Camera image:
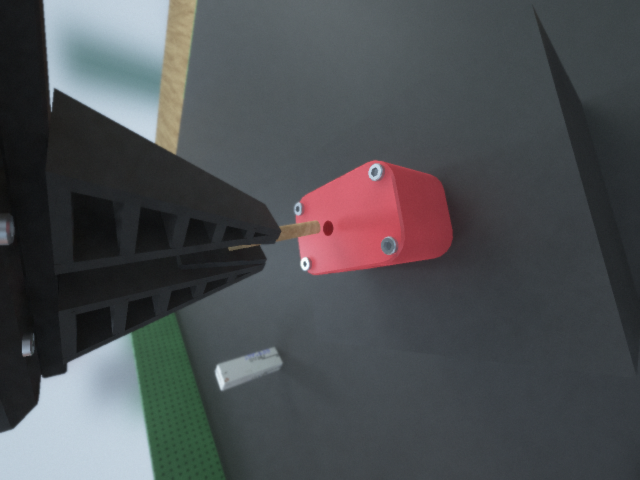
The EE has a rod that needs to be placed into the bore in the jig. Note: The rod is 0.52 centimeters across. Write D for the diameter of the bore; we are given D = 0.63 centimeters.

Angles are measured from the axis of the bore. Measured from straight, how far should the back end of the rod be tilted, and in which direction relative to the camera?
7.8°, toward the camera

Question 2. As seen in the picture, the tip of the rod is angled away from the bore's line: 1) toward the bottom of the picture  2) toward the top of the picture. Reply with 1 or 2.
2

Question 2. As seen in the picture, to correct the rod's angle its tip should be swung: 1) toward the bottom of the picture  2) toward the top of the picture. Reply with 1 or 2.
1

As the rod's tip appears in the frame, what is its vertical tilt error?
Tip tilted up
